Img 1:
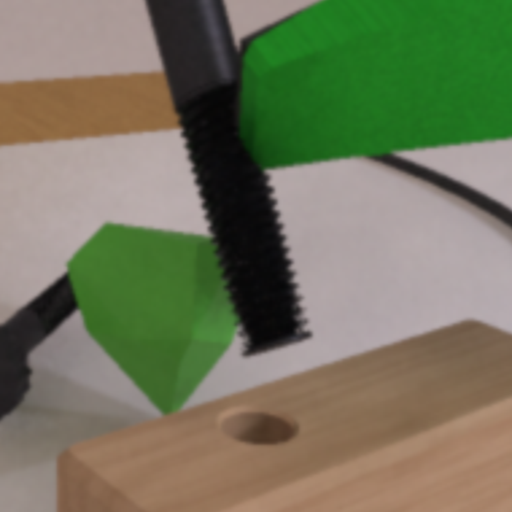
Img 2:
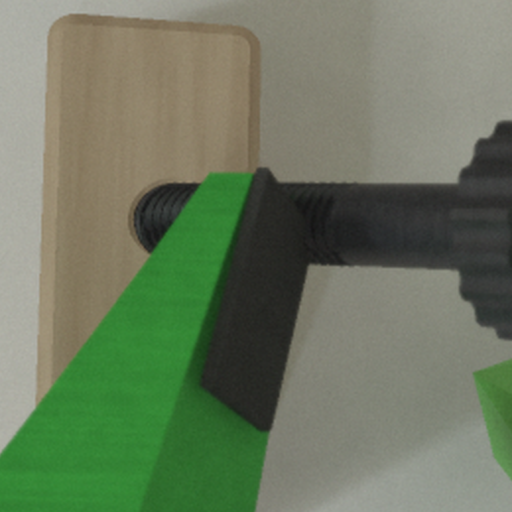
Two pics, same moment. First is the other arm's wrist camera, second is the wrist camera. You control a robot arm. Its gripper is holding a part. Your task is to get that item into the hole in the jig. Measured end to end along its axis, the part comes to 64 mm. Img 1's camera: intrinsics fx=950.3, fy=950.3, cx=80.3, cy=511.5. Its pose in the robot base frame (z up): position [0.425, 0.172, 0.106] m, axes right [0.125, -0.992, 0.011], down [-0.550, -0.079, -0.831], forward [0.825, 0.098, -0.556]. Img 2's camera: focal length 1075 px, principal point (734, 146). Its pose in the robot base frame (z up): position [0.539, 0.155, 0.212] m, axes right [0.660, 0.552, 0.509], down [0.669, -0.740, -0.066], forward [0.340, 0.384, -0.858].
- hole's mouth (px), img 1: (257, 424)
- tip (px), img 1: (277, 347)
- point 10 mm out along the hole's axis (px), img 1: (266, 359)
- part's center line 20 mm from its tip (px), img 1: (237, 199)
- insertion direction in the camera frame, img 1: [-0.01, 0.83, 0.56]
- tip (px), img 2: (167, 220)
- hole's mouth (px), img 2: (175, 218)
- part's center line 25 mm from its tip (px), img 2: (308, 223)
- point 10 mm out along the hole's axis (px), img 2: (180, 218)
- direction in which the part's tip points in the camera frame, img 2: [-0.90, 0.02, 0.43]
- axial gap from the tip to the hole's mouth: 12.2 mm
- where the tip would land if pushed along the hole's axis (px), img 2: (162, 221)
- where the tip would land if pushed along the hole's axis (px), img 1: (266, 428)
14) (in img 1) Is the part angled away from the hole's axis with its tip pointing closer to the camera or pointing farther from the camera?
closer
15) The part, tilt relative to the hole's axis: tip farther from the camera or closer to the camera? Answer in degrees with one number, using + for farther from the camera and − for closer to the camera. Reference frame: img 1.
-26
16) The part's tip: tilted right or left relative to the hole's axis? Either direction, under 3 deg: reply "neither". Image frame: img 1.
right
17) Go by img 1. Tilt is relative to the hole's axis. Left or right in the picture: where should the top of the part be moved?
Right
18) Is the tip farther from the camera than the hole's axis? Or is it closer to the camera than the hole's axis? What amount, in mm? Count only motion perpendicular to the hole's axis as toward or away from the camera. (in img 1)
0.8 mm closer
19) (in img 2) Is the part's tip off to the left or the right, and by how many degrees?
The left, 34°
